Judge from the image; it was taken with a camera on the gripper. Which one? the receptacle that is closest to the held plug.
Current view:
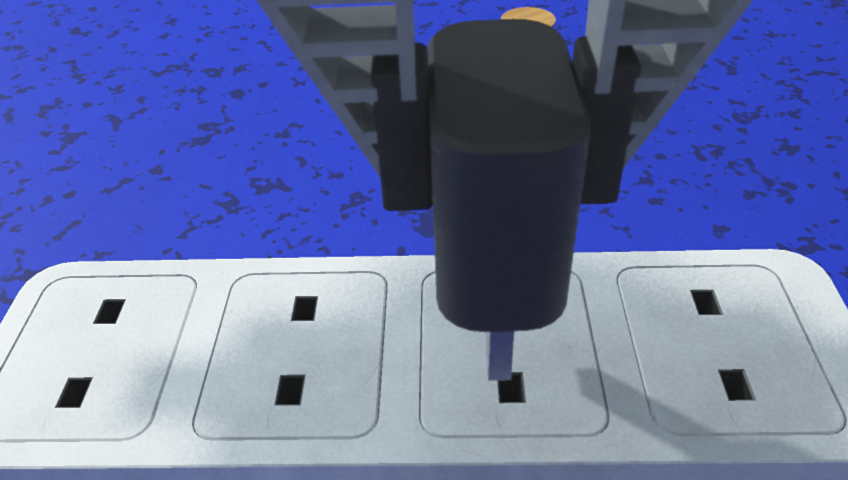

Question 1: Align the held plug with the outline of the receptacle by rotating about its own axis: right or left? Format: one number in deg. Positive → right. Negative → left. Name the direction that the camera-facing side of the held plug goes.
-1
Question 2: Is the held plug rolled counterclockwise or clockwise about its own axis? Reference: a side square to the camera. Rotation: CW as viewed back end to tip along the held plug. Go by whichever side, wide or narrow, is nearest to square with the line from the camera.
Counterclockwise
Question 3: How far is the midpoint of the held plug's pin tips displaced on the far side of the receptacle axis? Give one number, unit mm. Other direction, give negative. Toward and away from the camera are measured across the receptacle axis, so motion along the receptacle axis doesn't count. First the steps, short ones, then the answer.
Tip at (493, 321), receptacle at (507, 344)
Gap along the axis ≈ 13.3 mm
Pushed straight in, it lands at (491, 366)
Its miss has a component of 23.0 px towards the camera
Scale that way ≈ 3.81 px/mm
Offset = 23.0 / 3.81 = 6.0 mm
Final answer: -6.0
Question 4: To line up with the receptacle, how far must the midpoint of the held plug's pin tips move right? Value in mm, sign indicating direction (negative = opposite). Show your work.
Tip at (493, 321), receptacle at (507, 344)
Gap along the axis ≈ 13.3 mm
Pushed straight in, it lands at (491, 366)
Its miss has a component of 14.6 px left
Scale that way ≈ 4.92 px/mm
Offset = 14.6 / 4.92 = 3.0 mm
Final answer: +3.0
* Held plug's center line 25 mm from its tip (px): (497, 221)
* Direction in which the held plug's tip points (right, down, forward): [0.04, 0.74, 0.67]
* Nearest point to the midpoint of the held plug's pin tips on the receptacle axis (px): (509, 299)
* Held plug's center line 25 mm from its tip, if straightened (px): (497, 221)
